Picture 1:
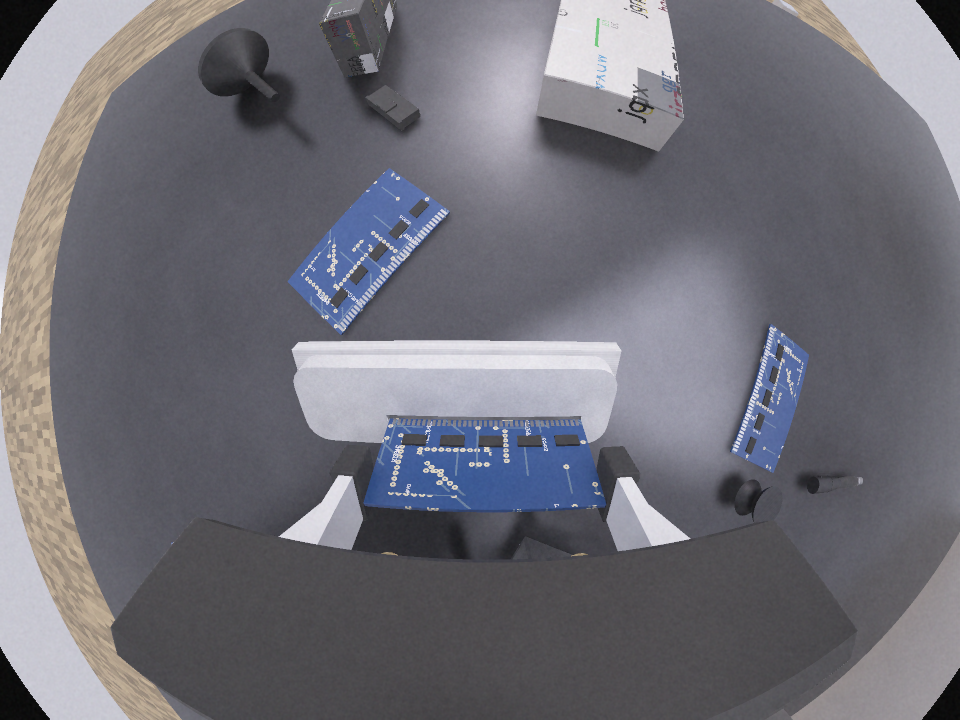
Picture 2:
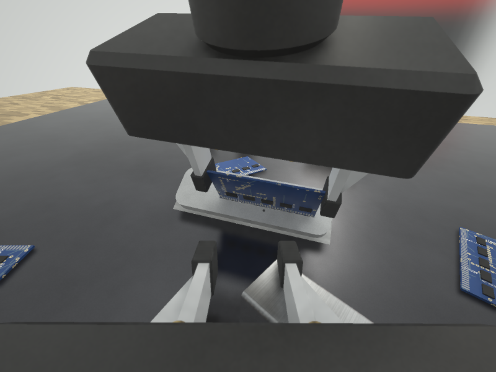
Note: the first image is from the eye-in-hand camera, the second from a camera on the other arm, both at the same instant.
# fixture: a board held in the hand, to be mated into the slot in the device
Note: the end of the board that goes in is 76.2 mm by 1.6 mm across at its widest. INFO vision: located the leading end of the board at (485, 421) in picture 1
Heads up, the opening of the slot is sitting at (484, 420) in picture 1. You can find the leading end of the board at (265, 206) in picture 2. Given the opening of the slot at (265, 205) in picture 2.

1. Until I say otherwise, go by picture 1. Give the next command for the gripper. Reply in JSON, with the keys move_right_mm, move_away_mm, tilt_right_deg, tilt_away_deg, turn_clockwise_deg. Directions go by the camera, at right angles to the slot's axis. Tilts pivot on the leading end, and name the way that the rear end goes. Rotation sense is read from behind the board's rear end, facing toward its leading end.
{"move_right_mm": -0.4, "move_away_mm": -0.5, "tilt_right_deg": 0, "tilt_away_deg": 0, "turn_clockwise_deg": 0}
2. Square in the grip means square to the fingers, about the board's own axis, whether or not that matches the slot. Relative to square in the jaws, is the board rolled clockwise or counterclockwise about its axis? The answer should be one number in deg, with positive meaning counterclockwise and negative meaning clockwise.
0.0
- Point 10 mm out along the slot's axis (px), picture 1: (484, 437)
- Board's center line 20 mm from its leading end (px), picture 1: (485, 458)
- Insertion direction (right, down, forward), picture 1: [0.00, -0.52, 0.85]
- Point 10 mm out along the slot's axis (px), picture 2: (264, 200)
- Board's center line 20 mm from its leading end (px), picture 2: (264, 195)
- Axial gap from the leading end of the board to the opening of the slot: 0.2 mm
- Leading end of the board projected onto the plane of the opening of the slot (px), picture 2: (265, 206)
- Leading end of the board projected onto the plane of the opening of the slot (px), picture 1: (485, 421)
